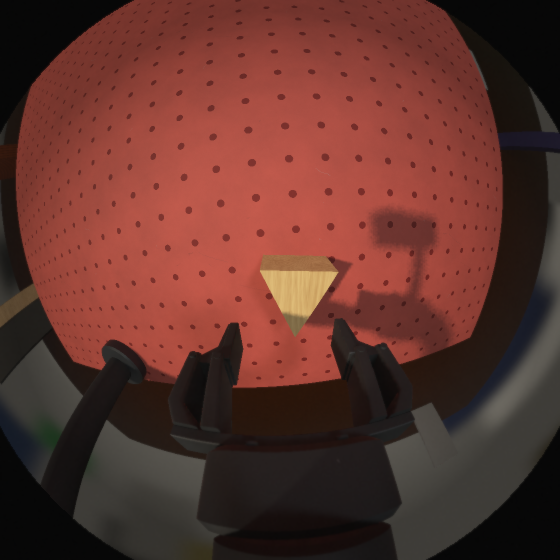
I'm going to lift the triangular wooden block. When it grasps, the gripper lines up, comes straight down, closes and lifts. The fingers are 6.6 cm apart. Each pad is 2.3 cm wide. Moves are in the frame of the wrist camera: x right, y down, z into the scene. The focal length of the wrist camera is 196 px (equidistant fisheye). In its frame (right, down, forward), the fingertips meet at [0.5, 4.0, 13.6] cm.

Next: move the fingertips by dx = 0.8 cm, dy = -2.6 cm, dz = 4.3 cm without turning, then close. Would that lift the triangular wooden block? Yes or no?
Yes

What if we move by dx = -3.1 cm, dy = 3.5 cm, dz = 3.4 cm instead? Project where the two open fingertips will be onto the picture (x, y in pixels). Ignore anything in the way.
[218, 359] and [288, 359]

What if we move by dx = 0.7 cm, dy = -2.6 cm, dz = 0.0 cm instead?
[250, 300] and [342, 297]

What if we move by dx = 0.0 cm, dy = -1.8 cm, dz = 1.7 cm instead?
[244, 308] and [327, 305]

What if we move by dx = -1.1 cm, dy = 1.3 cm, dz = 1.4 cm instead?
[231, 345] and [313, 343]
